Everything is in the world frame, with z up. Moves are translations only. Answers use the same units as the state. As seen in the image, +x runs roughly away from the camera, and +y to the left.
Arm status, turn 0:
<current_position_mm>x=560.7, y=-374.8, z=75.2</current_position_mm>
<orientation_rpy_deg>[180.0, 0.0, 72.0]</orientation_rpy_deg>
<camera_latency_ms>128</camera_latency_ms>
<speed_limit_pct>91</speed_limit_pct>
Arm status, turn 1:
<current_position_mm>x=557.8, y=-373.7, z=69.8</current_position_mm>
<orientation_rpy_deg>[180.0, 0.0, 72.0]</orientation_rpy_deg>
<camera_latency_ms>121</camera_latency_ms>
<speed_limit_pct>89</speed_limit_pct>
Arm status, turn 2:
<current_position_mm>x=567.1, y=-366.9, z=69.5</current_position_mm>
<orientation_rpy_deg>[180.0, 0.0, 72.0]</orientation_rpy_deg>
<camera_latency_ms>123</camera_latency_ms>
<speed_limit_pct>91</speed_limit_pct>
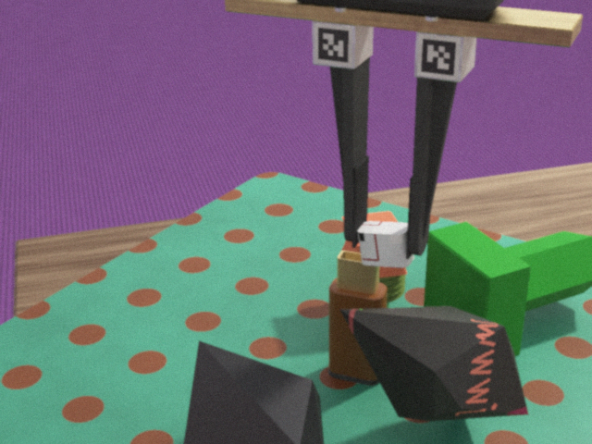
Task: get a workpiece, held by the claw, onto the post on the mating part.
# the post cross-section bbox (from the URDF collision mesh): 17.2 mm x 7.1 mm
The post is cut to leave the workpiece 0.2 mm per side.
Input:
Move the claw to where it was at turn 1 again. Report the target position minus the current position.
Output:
x=-9.3, y=-6.8, z=0.3
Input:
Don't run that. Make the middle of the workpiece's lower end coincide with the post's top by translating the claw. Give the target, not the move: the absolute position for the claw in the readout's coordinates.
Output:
x=571.9, y=-354.3, z=67.7
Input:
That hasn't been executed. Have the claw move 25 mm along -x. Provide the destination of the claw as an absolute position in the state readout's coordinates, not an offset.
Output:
x=542.1, y=-366.9, z=69.5
